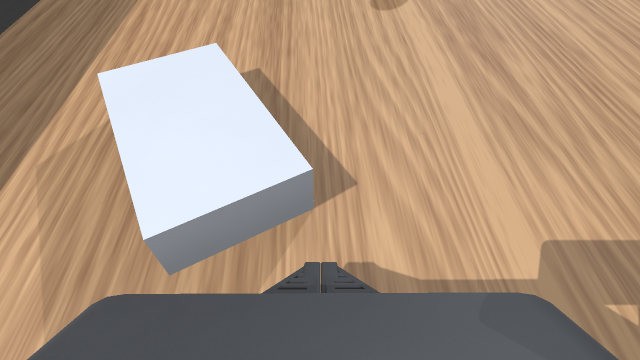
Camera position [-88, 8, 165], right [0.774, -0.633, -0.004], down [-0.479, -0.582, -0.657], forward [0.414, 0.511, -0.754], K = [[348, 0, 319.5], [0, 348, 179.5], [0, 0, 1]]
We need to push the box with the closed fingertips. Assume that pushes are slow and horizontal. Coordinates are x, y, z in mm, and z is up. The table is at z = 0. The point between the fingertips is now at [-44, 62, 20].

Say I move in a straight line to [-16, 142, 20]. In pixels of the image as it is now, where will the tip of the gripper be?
[271, 151]

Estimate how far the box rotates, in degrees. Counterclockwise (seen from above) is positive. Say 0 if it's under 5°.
13

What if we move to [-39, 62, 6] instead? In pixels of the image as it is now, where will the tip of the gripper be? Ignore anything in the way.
[329, 283]

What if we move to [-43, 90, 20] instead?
[286, 233]
